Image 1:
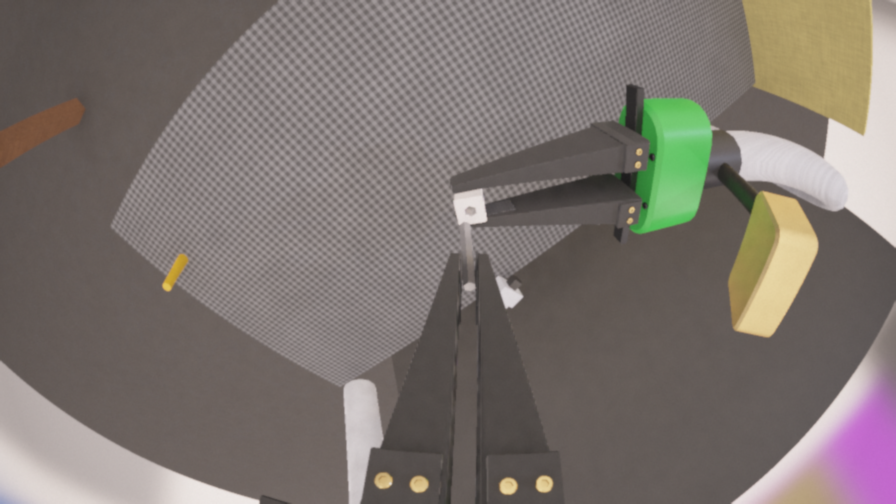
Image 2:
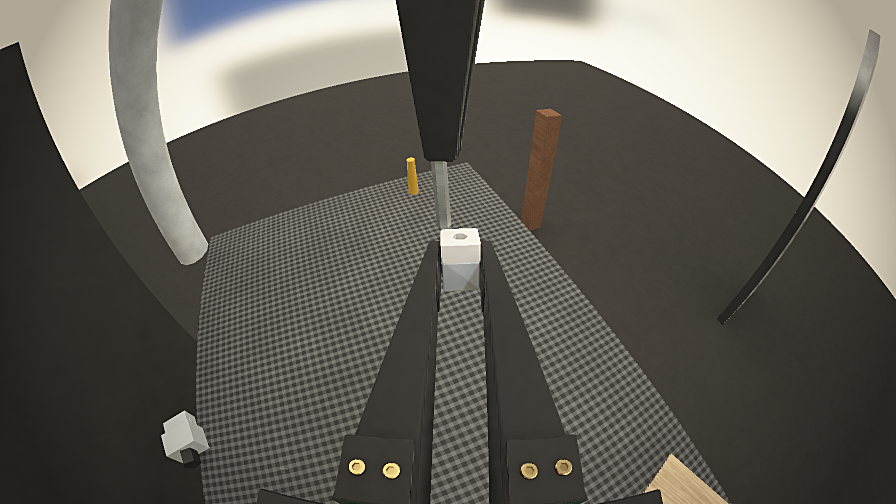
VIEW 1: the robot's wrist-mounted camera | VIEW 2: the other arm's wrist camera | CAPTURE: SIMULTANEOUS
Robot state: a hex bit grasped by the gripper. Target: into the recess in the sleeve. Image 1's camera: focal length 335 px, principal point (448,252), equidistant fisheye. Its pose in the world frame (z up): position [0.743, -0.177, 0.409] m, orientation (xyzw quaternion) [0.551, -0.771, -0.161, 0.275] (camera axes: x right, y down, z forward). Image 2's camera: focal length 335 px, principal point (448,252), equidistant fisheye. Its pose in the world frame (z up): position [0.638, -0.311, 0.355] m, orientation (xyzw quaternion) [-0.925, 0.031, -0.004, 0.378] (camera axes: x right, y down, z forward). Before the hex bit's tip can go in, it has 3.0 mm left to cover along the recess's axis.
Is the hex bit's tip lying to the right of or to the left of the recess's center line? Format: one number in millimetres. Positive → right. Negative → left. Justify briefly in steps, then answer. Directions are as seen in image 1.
Tip at (465,225), recess at (470,211)
Gap along the axis ≈ 3.0 mm
Pushed straight in, it lands at (464,222)
Its miss has a component of 6.1 px left
Scale that way ≈ 1.82 px/mm
Offset = 6.1 / 1.82 = 3.4 mm
Final answer: -3.4
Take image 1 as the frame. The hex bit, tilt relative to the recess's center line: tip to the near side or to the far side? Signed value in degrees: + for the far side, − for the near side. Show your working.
If it were straight, the hex bit would be seen about 34° from end-on
It's seen about 36° from end-on
Its tail end leans 36 - 34 = 2° to the far side, so its tip points to the near side
Final answer: -2
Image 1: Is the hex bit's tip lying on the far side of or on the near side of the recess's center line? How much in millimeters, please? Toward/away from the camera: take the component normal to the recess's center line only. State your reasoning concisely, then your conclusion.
Image 1: tip at (465,225), recess at (470,211)
Image 2: tip at (444,226), recess at (459,236)
Let g be the gap along the axis, d the offset away from image 1's camera, and s the offset to the right in image 1
s ≈ -3.3 mm
In image 1 it looks 7.6 mm out along the axis: 0.53 g + 0.85 d + 0.01 s = 7.6
In image 2 it looks 4.4 mm out along the axis: 0.89 g + 0.04 d - 0.45 s = 4.4
Solving: g = 3.0 mm, d = 7.1 mm
Final answer: 7.1 mm to the far side
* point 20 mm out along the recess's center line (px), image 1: (471,232)
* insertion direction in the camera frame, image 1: [0.02, -0.63, 0.78]
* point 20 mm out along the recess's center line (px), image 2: (459,192)
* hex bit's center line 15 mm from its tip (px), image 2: (441,194)
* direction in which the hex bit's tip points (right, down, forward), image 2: [0.07, 0.86, 0.51]
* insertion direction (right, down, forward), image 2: [0.03, 0.87, 0.49]
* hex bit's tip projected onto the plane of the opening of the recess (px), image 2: (444,232)
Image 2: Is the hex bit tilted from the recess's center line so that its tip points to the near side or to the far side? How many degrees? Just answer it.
1° to the far side
